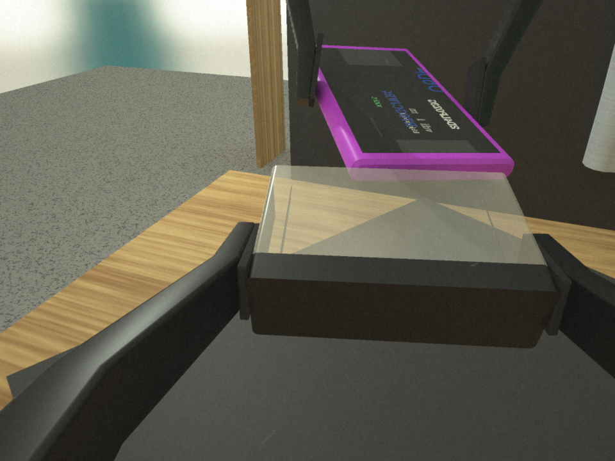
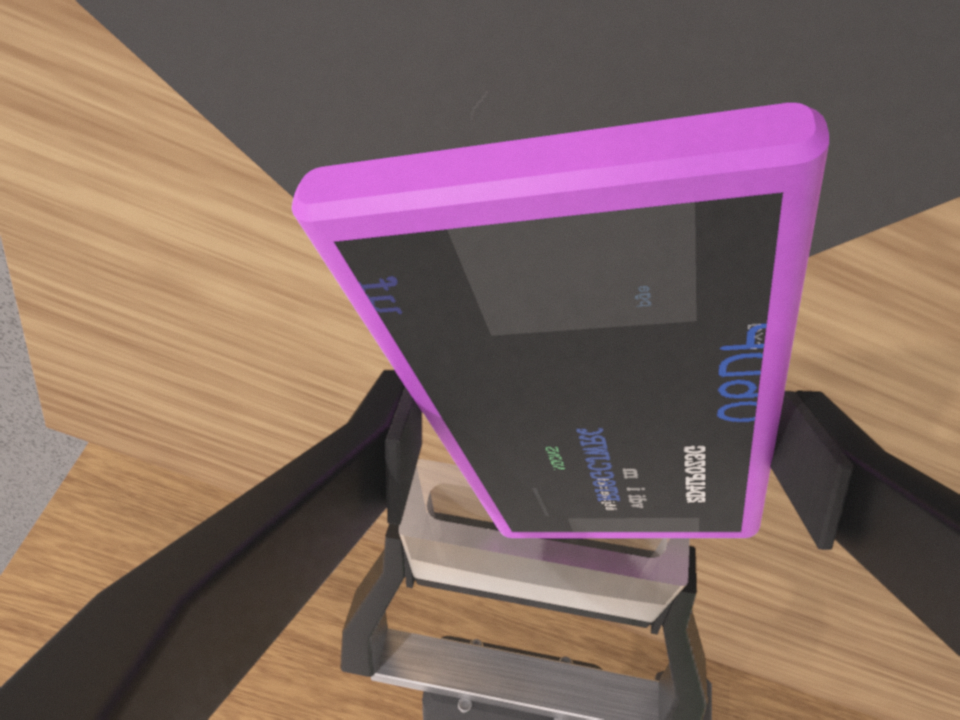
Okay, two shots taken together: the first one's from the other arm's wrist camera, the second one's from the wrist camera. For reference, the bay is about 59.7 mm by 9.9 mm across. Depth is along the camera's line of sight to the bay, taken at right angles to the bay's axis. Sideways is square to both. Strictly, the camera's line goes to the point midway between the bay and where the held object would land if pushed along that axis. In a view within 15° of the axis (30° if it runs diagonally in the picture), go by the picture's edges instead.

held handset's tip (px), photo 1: (435, 171)
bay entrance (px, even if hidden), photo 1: (384, 196)
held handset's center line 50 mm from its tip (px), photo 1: (390, 106)
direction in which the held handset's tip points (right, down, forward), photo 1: [0.17, 0.63, -0.76]
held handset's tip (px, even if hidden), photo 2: (624, 521)
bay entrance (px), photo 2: (545, 519)
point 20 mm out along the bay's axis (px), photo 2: (551, 490)
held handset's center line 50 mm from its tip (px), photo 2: (599, 420)
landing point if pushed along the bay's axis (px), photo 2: (615, 538)
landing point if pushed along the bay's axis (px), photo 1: (441, 194)
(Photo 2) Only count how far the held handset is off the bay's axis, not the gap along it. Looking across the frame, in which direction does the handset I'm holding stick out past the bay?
To the right.
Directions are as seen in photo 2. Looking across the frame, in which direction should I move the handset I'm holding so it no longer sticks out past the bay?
To the left.
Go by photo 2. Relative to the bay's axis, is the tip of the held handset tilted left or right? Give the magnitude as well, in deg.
right, 13°
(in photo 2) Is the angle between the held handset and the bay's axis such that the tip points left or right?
right
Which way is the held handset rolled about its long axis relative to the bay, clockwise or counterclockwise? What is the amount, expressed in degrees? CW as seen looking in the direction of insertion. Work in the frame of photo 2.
counterclockwise, 6°
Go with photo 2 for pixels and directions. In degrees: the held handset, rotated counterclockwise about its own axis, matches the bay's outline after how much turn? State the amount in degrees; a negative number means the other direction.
-6
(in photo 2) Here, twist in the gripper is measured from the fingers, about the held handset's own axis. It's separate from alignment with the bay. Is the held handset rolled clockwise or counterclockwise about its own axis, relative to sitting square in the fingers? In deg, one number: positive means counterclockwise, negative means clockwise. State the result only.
-1
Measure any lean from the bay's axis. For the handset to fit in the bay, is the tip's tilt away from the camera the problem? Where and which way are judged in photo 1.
Yes
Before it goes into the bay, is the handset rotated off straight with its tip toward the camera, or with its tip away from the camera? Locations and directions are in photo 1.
It's rotated with its tip away from the camera.
